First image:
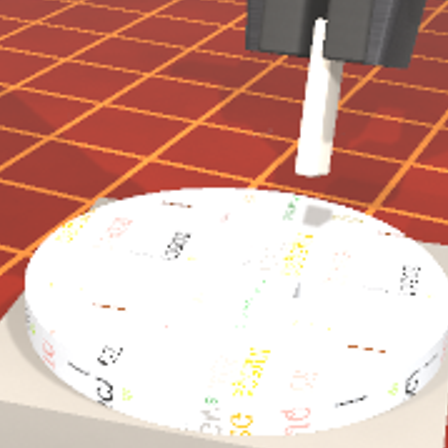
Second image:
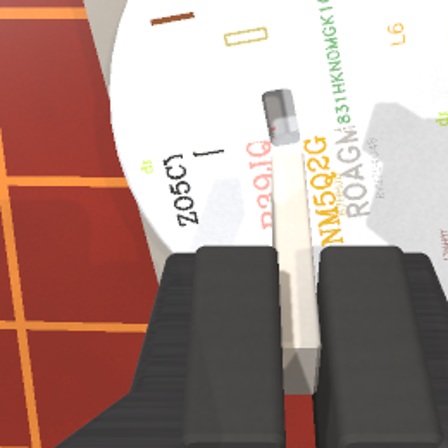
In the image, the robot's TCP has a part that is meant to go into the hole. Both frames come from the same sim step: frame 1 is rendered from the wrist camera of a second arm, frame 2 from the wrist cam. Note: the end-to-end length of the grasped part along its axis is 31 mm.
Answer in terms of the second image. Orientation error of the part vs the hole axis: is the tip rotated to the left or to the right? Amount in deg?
left, 3.1°
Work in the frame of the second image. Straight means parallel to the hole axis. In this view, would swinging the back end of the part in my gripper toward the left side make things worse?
No
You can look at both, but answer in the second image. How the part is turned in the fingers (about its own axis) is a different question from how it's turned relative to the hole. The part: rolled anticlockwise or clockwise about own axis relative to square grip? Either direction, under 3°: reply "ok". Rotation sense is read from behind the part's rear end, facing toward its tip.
ok
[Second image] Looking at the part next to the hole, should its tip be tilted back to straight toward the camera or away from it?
Its tip should be tilted back away from the camera.
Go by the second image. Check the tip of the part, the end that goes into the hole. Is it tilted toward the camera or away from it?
Toward the camera
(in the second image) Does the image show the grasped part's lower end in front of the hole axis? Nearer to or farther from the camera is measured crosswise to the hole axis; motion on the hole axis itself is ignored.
yes
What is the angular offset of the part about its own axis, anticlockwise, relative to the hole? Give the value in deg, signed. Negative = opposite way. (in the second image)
-11.6
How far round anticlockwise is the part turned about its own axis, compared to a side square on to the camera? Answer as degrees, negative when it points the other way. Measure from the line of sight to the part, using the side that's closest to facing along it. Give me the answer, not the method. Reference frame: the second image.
-4.3
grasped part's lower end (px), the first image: x=311, y=174
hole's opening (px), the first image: x=308, y=288
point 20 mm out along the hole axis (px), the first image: x=315, y=204
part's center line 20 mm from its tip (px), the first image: x=325, y=76
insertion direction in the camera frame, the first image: [-0.02, 0.89, 0.45]
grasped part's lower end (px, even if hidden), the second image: x=286, y=175
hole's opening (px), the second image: x=281, y=117
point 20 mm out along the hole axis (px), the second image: x=279, y=162
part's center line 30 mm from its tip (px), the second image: x=298, y=363
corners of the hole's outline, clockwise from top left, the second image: x=260, y=92, x=291, y=87, x=301, y=142, x=271, y=147
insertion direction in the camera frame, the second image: [0.05, -0.32, 0.95]
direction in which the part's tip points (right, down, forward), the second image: [0.00, -0.60, 0.80]
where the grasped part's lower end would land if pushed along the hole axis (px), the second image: x=287, y=112
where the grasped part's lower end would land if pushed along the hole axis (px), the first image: x=301, y=289
